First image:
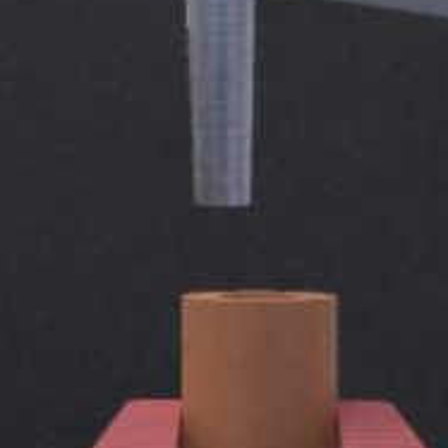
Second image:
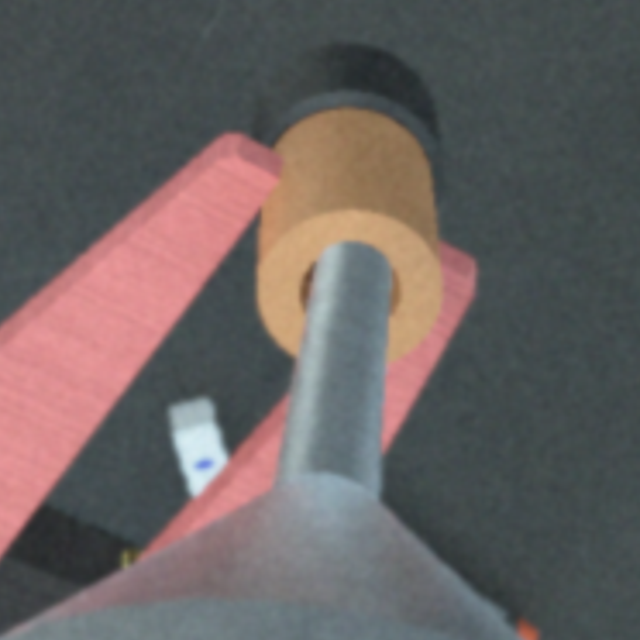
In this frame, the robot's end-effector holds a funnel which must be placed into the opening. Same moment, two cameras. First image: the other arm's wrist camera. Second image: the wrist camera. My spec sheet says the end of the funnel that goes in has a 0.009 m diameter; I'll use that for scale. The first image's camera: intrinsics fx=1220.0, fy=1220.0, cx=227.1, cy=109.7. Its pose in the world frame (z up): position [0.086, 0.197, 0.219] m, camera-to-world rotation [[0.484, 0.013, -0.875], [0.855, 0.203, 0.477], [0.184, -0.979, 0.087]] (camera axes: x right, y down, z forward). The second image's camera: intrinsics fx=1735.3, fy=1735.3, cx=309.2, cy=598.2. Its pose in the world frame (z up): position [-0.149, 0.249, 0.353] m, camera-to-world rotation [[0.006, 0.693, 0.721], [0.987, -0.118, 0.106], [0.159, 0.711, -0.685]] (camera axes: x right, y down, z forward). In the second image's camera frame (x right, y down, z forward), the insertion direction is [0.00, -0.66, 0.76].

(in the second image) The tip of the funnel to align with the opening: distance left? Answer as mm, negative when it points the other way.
0.4
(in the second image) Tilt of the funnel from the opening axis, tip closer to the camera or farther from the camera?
closer
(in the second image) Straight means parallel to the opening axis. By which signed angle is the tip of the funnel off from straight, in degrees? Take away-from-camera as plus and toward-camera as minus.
-8.3°
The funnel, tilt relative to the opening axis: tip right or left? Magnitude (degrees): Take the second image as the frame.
right, 6.0°
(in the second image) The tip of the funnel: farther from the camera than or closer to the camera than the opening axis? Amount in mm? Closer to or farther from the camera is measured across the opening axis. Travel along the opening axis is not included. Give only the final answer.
closer, 9.3 mm
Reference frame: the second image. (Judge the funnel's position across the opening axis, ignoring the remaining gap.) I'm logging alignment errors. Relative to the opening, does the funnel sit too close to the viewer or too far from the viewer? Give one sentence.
It sits too close to the viewer.
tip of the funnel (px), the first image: (223, 201)
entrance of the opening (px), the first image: (259, 296)
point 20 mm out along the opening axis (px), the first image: (259, 133)
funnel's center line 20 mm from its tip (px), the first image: (220, 48)
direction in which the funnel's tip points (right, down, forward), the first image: [0.01, 1.00, 0.09]
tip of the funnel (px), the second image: (353, 272)
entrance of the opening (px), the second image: (350, 293)
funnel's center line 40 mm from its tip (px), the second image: (311, 596)
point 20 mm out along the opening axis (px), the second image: (353, 406)
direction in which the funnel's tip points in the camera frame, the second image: [0.10, -0.76, 0.65]
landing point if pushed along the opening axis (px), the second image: (351, 211)
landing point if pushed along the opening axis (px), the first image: (222, 292)
